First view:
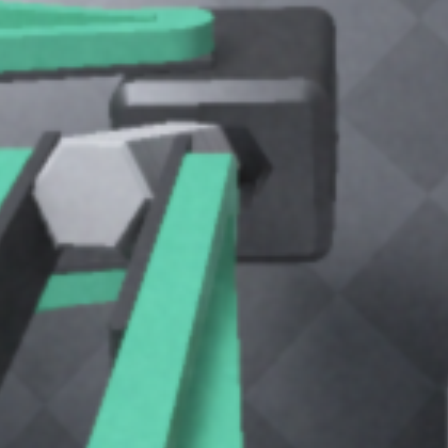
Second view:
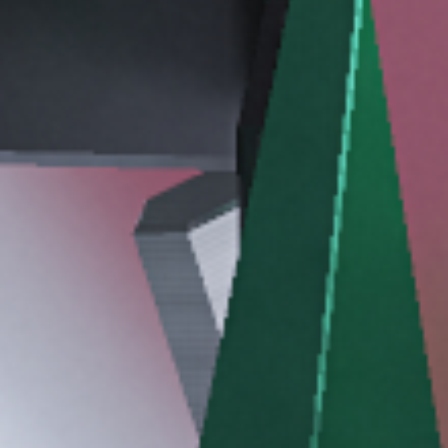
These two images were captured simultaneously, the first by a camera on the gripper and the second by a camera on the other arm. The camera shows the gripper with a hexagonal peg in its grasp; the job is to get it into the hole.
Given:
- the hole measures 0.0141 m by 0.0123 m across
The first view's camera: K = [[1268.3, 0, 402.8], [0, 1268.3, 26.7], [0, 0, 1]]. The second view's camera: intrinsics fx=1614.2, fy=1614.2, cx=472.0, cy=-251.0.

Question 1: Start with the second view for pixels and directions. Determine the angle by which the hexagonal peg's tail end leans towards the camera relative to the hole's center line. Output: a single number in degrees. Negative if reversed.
8
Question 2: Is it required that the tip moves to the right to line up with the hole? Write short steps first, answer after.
Tip at (195, 196), hole at (154, 95)
Gap along the axis ≈ 8.1 mm
Pushed straight in, it lands at (194, 109)
Its miss has a component of 40.4 px to the right
Scale that way ≈ 11.87 px/mm
Offset = 40.4 / 11.87 = 3.4 mm
Answer: No
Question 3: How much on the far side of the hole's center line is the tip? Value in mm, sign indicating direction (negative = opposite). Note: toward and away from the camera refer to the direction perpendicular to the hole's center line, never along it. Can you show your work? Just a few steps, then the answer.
The second view: tip at (195, 196), hole at (154, 95)
The first view: tip at (195, 163), hole at (222, 169)
Let g be the gap along the axis, d the offset away from the second view's camera, and s the offset to the right in the second view
s ≈ 3.4 mm
In the second view it looks 8.7 mm out along the axis: 0.91 g - 0.42 d + 0.01 s = 8.7
In the first view it looks -3.7 mm across the axis (right is positive): 0.99 d - 0.14 s = -3.7
Solving: g = 8.0 mm, d = -3.3 mm
Answer: -3.3
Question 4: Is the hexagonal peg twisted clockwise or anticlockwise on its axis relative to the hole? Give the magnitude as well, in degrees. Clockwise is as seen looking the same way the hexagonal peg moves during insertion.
Clockwise, 3°
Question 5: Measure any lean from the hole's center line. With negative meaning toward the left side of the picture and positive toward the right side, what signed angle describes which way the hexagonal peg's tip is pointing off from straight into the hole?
-16°
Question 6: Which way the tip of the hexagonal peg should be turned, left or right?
It should be turned to the right.
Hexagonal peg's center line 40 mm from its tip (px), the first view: (106, 190)
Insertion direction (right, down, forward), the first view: [-0.03, -0.25, 0.97]
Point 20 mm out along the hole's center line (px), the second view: (157, 302)
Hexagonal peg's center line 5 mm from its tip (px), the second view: (212, 249)
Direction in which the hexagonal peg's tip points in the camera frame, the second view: [-0.27, -0.95, -0.14]
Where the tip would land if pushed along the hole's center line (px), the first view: (202, 142)
